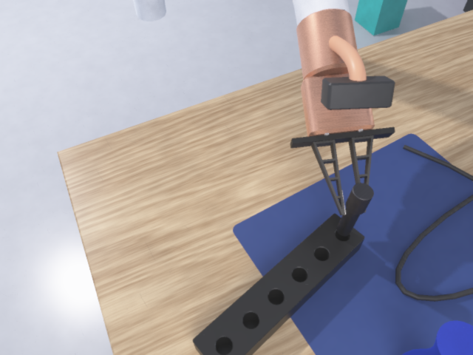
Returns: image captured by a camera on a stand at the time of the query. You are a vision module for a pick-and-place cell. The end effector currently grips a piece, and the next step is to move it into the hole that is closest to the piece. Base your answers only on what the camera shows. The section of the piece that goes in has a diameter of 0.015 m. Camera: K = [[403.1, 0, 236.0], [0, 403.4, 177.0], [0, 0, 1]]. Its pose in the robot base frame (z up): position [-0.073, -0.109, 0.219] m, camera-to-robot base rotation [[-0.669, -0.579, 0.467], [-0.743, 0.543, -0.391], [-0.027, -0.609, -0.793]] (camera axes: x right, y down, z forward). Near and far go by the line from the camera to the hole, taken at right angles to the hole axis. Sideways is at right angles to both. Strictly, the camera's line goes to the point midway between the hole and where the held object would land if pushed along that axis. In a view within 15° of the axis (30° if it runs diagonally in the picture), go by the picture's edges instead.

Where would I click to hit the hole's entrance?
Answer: (342, 234)
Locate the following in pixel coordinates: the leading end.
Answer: (343, 230)
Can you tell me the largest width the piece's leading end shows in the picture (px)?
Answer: 11
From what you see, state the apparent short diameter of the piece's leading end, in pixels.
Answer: 8
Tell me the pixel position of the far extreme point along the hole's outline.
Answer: (344, 228)
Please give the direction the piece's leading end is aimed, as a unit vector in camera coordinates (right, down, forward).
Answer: [-0.05, 0.61, 0.79]
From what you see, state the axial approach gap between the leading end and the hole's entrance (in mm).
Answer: 4.9
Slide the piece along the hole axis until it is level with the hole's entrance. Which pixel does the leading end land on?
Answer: (342, 233)
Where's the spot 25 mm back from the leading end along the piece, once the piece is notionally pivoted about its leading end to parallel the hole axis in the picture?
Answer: (347, 218)
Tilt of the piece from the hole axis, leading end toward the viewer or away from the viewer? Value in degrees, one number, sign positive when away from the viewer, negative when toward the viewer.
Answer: -2
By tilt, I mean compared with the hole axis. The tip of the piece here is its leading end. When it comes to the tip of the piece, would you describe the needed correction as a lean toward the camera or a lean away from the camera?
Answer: Away
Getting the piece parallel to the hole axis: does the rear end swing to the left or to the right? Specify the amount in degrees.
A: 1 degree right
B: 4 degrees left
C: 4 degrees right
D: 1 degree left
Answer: B
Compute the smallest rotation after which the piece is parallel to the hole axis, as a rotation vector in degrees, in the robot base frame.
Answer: [-3, 3, 0]
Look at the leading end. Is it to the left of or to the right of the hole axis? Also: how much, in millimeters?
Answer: 0.8 mm left
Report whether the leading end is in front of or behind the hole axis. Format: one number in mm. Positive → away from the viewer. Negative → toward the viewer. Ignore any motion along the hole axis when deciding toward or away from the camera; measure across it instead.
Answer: 1.2
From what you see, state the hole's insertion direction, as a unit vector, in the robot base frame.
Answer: [0.00, 0.00, -1.00]
